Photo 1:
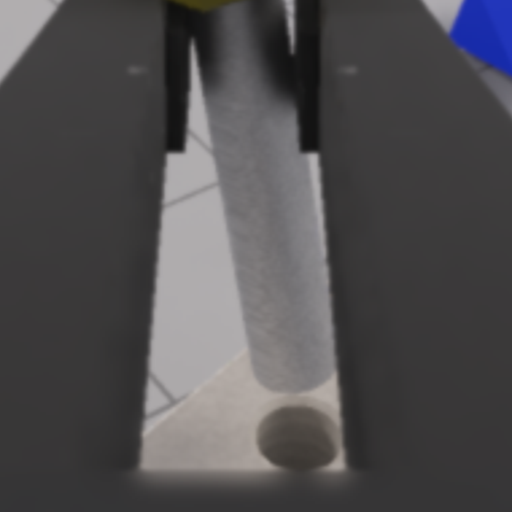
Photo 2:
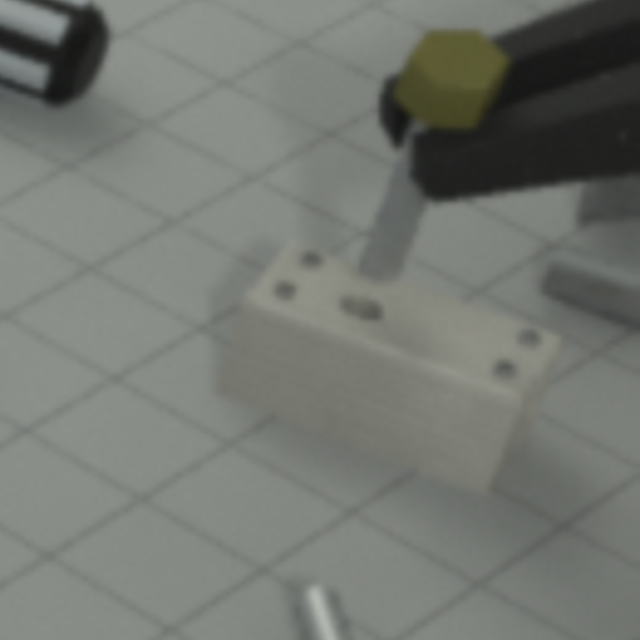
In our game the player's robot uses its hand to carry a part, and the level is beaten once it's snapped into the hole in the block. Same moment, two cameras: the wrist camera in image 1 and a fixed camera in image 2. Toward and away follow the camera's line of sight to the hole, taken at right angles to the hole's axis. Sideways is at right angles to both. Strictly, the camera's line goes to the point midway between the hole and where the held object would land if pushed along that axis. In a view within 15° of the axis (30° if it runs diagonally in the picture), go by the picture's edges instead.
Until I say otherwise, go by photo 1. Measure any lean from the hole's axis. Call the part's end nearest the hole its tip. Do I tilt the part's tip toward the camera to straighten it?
No.

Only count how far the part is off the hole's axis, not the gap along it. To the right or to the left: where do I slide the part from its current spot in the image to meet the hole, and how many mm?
To the right, 0.8 mm

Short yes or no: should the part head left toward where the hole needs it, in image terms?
No

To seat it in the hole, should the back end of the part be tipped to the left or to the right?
right

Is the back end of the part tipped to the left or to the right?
left

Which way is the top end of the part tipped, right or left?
It's tipped left.
